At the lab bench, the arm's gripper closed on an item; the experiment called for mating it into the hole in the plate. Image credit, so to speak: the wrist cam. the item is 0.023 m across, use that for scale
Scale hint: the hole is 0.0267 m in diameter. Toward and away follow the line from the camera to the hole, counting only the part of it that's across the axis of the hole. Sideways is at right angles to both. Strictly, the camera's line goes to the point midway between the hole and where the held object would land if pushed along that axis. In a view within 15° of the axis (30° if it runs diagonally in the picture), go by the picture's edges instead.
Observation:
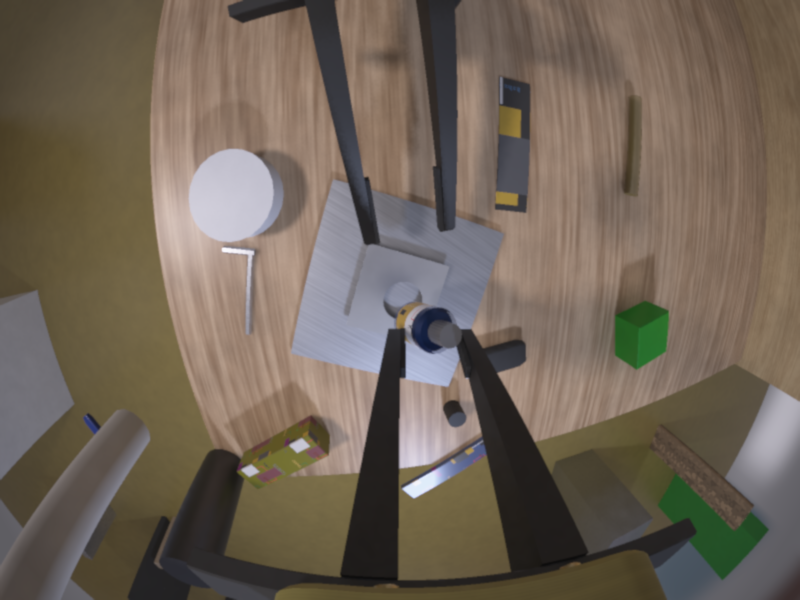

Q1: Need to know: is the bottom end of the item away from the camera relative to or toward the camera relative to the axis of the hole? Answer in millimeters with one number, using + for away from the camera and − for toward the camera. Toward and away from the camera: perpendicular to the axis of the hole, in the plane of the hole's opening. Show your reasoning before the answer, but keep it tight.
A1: Leading end at [411, 321], hole at [403, 301]
Gap along the axis ≈ 35.5 mm
Pushed straight in, it lands at [402, 303]
Its miss has a component of 1.6 px away from the camera
Scale that way ≈ 1.42 px/mm
Offset = 1.6 / 1.42 = 1.1 mm
Answer: 1.1
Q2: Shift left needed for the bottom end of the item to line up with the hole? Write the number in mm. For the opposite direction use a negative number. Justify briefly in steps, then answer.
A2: Leading end at [411, 321], hole at [403, 301]
Gap along the axis ≈ 35.5 mm
Pushed straight in, it lands at [402, 303]
Its miss has a component of 1.2 px left
Scale that way ≈ 1.5 px/mm
Offset = 1.2 / 1.5 = 0.8 mm
Answer: -0.8
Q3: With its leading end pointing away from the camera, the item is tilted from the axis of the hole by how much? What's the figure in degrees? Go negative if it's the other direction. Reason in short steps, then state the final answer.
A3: Leading end at [411, 321]
30 mm back along its center line: [435, 330]
If it were straight, that would be at [422, 342]
The difference has a component of 3.5 px toward the camera
At about 1.85 px/mm, that's 3.5 / 1.85 = 1.9 mm
Its tail end leans asin(1.9 / 30) = 4° that way, so its leading end points away from the camera
Answer: 4
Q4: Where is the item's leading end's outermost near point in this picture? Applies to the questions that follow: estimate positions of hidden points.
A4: [404, 307]
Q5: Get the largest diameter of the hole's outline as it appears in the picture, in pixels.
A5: 40 px
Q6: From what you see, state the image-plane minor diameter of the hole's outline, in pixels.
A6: 37 px
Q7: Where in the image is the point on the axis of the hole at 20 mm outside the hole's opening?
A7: [407, 310]
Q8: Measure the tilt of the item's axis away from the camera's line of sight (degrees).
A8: 24 deg
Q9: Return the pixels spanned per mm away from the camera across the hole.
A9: 1.4
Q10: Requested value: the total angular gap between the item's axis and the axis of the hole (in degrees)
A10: 16 deg
